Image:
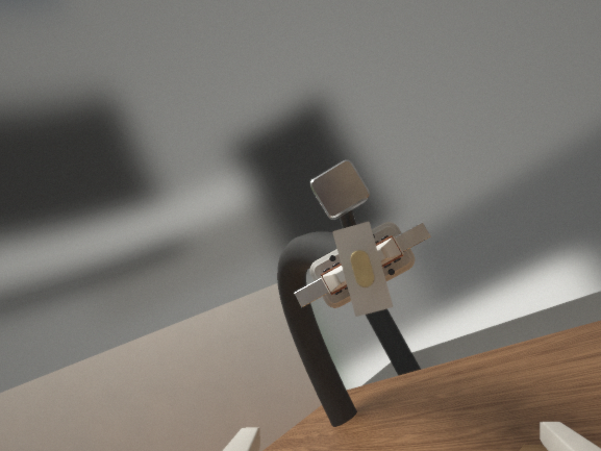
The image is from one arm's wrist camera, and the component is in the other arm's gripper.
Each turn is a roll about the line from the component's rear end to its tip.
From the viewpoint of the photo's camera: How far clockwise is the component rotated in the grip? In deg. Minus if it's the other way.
14
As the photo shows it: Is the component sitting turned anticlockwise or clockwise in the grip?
clockwise
